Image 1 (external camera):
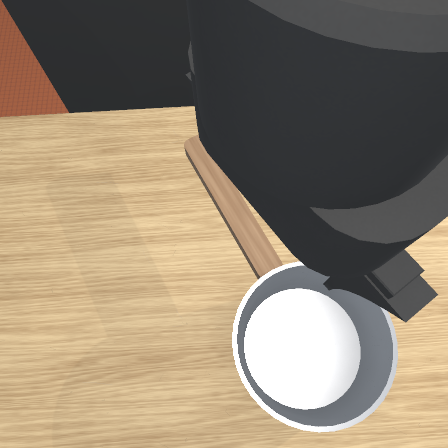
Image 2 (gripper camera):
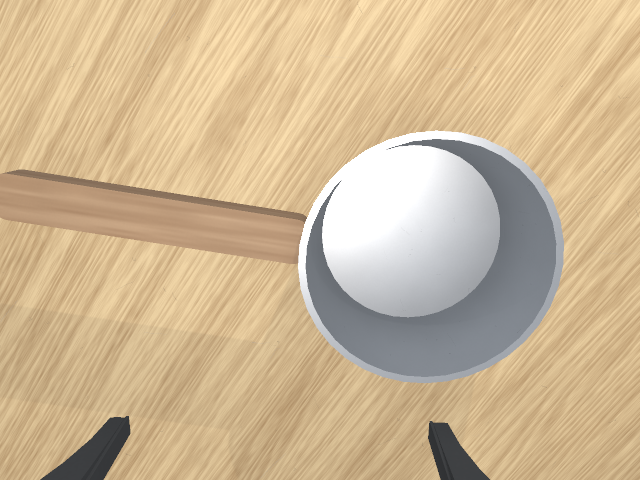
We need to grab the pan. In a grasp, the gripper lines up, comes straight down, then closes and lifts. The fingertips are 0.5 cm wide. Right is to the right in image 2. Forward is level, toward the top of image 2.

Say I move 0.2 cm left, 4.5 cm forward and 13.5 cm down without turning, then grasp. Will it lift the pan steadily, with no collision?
No

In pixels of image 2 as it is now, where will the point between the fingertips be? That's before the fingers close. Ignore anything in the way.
(297, 166)

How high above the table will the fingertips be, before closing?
4.3 cm
